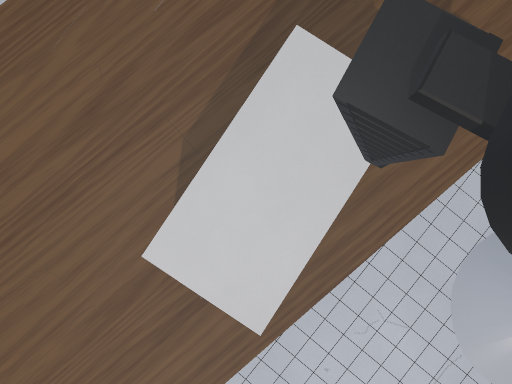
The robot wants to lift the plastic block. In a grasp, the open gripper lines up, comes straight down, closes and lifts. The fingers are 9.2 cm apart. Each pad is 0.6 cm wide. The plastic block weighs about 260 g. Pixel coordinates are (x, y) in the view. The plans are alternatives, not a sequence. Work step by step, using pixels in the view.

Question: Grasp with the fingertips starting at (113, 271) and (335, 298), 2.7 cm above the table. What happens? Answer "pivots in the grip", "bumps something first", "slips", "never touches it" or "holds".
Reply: Way in: clear.
The fingers overlap it by 3.0 cm from their tips.
They meet a corner or a slope.
That's too steep for friction to hold.
Answer: slips

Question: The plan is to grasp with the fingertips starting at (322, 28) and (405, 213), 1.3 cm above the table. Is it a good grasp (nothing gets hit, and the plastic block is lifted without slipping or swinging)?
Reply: Way in: clear.
The fingers overlap it by 4.3 cm from their tips.
They meet a corner or a slope.
That's too steep for friction to hold.
Answer: No

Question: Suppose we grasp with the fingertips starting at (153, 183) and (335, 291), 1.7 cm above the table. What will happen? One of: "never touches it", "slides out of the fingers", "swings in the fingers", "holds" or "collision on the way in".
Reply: Way in: clear.
The fingers overlap it by 4.0 cm from their tips.
Width at the pads: 5.0 cm
Once gripped, the pads press on it head-on.
Weight: about 260 g
Center of mass: (275, 184), 2.5 cm horizontally from the middle of where it's gripped
The pads can hold that.
Answer: holds
